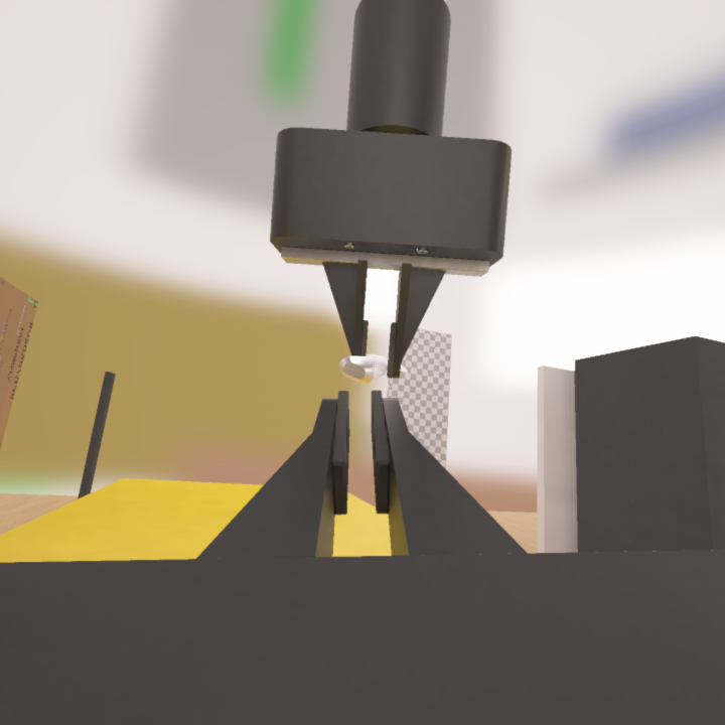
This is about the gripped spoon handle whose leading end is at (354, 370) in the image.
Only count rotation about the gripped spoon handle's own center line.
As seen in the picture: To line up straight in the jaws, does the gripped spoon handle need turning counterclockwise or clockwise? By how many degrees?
Counterclockwise, 19°
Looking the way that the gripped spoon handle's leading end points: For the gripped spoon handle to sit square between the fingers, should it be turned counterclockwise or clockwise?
Clockwise
